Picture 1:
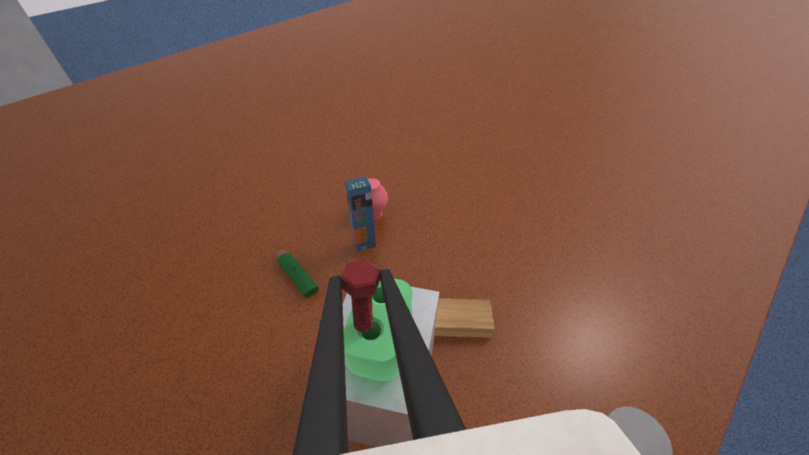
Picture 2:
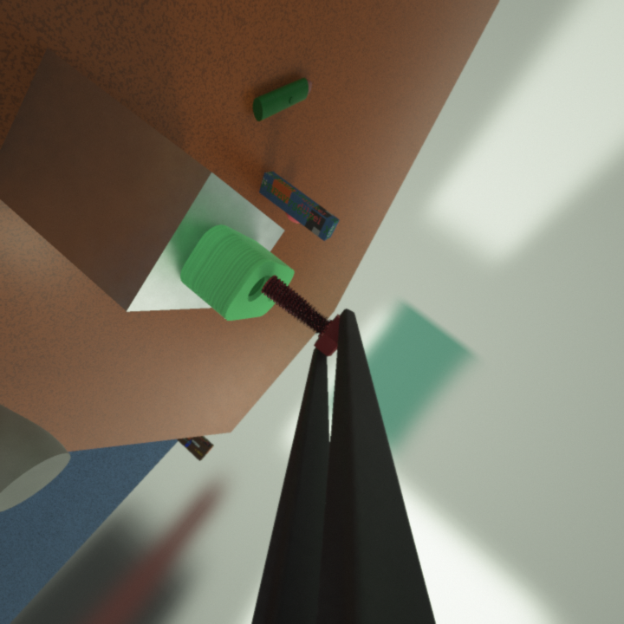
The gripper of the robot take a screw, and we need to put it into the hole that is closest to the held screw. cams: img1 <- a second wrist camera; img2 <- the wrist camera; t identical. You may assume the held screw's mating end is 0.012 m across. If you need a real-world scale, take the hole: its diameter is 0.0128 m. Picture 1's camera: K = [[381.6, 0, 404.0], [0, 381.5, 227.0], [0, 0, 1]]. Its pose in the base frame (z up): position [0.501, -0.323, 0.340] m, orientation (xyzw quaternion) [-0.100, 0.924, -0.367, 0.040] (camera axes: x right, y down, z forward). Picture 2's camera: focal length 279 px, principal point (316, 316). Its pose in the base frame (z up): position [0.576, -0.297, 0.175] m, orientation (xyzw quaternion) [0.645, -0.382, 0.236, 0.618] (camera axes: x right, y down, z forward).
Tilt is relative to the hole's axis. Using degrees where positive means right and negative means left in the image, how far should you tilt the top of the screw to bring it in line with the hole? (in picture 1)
-3°
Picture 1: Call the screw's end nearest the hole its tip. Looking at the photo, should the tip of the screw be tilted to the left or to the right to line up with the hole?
To the right.
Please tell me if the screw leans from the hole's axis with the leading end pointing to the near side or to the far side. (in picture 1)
near side
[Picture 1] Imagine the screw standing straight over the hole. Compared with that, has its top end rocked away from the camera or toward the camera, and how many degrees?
Away from the camera, 5 degrees.
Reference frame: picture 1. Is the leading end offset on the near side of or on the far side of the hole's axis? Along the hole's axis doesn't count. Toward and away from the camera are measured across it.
far side
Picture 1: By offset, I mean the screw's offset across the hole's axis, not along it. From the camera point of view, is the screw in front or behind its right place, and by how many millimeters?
Behind, 2.8 mm
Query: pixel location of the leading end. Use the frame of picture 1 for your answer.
(363, 324)
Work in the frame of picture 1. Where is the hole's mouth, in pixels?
(370, 328)
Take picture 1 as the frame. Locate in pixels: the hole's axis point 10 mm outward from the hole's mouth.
(369, 320)
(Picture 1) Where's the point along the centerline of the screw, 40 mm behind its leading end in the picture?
(360, 281)
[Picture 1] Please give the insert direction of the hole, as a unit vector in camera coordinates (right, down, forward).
[0.00, 0.69, 0.73]
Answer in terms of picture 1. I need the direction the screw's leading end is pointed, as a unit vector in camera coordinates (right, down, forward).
[-0.04, 0.76, 0.65]
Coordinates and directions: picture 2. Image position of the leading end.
(268, 283)
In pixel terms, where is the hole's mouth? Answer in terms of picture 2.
(259, 288)
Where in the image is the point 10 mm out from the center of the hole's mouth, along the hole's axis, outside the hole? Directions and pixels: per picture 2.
(274, 300)
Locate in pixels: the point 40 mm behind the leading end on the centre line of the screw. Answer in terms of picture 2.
(329, 332)
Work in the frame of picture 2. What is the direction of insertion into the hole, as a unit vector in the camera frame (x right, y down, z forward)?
[-0.78, -0.62, 0.12]
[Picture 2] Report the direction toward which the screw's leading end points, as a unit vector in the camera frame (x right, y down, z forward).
[-0.79, -0.62, 0.02]
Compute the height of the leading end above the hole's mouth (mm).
2.1 mm
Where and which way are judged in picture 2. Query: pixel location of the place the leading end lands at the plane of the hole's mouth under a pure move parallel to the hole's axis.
(265, 281)
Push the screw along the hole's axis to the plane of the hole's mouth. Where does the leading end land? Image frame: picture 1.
(363, 326)
